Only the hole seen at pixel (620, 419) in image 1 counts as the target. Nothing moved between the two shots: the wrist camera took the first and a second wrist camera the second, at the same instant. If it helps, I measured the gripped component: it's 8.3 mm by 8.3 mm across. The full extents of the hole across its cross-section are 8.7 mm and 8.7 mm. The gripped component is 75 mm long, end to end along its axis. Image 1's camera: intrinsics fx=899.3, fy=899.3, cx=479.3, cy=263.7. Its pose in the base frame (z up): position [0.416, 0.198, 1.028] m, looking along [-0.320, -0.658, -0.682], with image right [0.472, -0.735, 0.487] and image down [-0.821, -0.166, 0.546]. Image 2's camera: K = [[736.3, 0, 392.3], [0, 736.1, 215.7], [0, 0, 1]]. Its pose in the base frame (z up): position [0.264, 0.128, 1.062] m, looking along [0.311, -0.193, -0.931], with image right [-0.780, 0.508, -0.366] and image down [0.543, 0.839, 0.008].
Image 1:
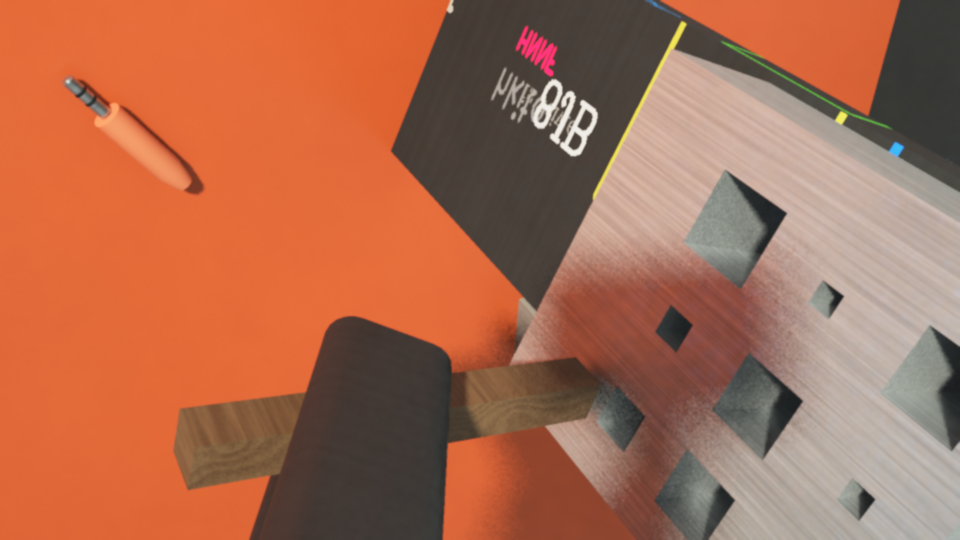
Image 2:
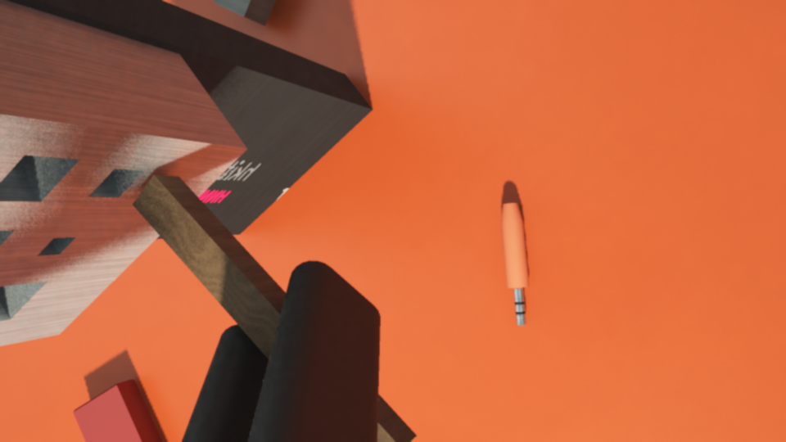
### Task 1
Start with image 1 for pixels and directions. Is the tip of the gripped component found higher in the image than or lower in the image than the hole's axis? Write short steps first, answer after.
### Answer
Tip at (581, 387), hole at (620, 419)
Gap along the axis ≈ 2.0 mm
Pushed straight in, it lands at (588, 387)
Its miss has a component of 32.4 px up in the image
Scale that way ≈ 5.37 px/mm
Offset = 32.4 / 5.37 = 6.0 mm
Answer: Higher
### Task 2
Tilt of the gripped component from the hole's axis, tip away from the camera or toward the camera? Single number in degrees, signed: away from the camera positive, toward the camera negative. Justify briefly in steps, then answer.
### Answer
If it were straight, the gripped component would be seen about 45° from end-on
It's seen about 51° from end-on
Its tail end leans 51 - 45 = 6° away from the camera, so its tip points toward the camera
Answer: -6
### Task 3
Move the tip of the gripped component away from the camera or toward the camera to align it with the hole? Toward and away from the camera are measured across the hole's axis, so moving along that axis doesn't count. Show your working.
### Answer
Image 1: tip at (581, 387), hole at (620, 419)
Image 2: tip at (156, 190), hole at (116, 183)
Let g be the gap along the axis, d the offset away from image 1's camera, and s the offset downward in image 1
s ≈ -6.0 mm
In image 1 it looks 7.0 mm out along the axis: 0.68 g + 0.74 d + 0.02 s = 7.0
In image 2 it looks 6.0 mm across the axis (right is positive): 0.97 d + 0.26 s = 6.0
Solving: g = 2.0 mm, d = 7.8 mm
Answer: Toward
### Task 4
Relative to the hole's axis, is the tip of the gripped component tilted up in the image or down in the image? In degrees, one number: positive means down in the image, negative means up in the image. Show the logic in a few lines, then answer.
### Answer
Tip at (581, 387)
50 mm back along its center line: (341, 424)
If it were straight, that would be at (354, 389)
The difference has a component of 34.4 px down in the image
At about 6.38 px/mm, that's 34.4 / 6.38 = 5.4 mm
Its tail end leans asin(5.4 / 50) = 6° that way, so its tip points up in the image
Answer: -6
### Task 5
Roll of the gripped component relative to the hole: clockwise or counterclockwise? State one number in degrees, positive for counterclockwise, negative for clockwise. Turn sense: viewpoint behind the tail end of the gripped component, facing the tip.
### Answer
0
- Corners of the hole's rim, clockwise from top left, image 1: (616, 385), (645, 416), (623, 452), (596, 421)
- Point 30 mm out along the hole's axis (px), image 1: (495, 424)
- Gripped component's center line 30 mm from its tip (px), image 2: (244, 288)
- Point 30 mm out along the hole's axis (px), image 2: (194, 301)
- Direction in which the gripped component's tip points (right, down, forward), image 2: [-0.69, -0.68, 0.26]
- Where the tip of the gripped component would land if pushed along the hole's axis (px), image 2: (151, 183)
